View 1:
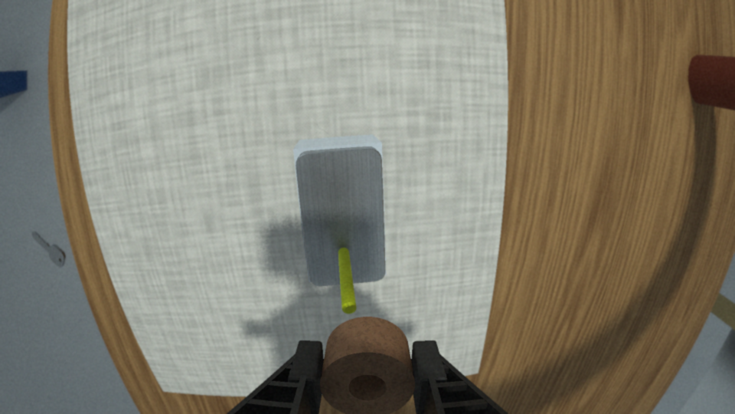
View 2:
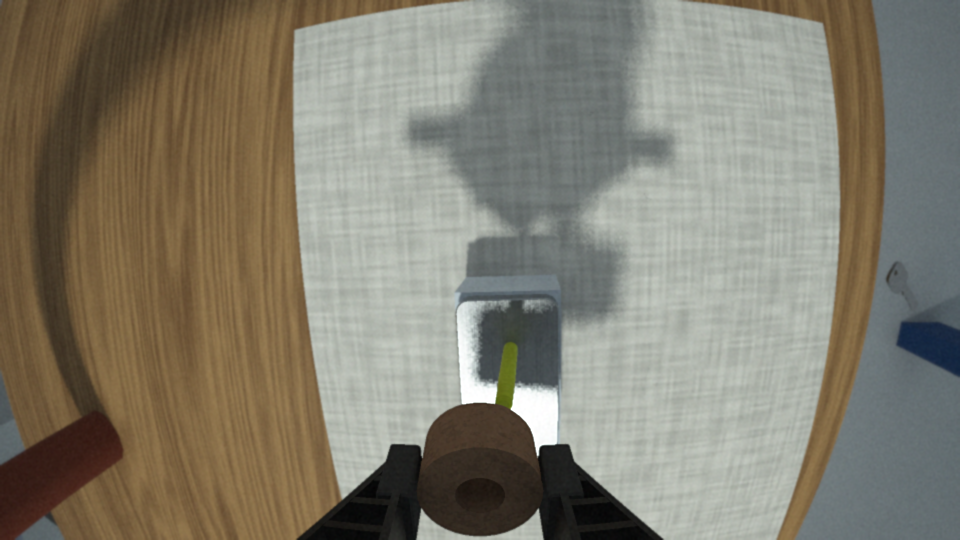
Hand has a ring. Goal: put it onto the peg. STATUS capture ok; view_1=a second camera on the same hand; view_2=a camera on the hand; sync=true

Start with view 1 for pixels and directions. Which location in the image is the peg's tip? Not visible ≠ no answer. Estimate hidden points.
(349, 309)
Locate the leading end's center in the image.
(367, 350)
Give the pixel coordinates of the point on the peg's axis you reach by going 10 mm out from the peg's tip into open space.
(350, 324)
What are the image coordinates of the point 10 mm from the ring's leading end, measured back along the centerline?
(367, 368)
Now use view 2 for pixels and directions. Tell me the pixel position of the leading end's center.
(480, 446)
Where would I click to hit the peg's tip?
(503, 405)
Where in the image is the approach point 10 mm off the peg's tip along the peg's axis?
(501, 420)
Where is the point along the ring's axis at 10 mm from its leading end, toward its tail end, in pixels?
(480, 470)
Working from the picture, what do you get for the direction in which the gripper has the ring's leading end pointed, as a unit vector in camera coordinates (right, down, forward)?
[0.00, -0.24, 0.97]
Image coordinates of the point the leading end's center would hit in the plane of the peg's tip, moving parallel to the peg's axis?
(488, 405)
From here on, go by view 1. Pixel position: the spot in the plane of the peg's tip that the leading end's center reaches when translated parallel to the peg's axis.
(361, 309)
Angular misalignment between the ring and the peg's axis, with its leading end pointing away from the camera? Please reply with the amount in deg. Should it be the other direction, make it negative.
5
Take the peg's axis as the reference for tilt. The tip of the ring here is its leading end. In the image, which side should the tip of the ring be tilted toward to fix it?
Left
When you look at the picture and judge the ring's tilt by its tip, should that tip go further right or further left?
The tip should go further left.
